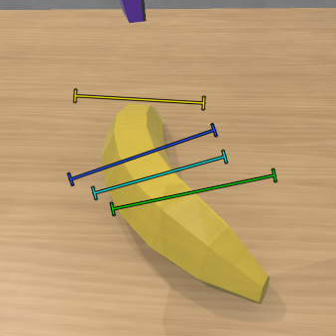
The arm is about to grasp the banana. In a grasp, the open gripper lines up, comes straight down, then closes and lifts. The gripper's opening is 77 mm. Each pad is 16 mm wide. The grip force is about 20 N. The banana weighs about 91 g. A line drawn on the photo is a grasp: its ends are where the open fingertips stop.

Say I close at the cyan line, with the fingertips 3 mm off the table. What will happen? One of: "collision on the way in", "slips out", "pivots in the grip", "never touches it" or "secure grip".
secure grip
